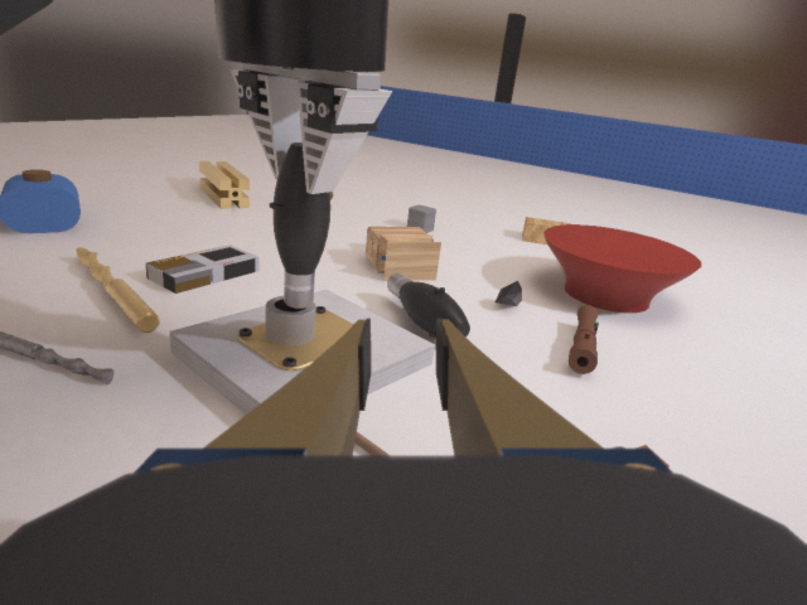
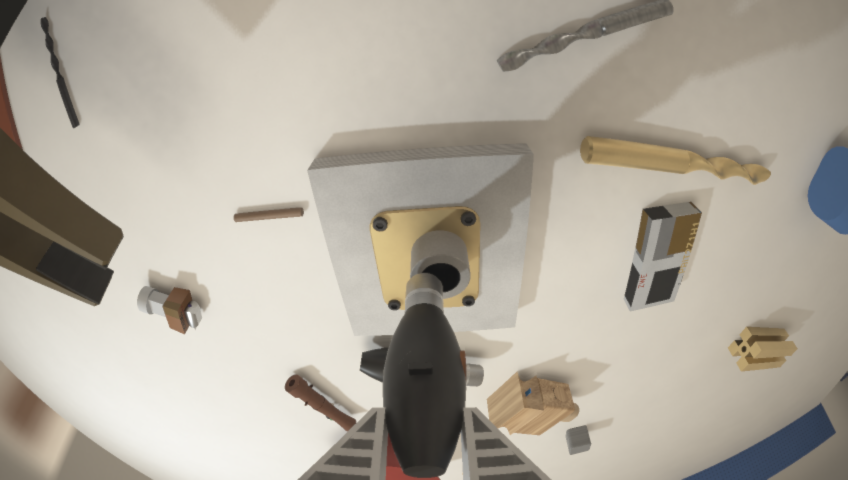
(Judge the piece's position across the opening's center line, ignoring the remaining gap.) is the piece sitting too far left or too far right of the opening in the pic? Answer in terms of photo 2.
too far left
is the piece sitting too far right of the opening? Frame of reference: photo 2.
no
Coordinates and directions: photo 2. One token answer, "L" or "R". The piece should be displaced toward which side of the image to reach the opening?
R
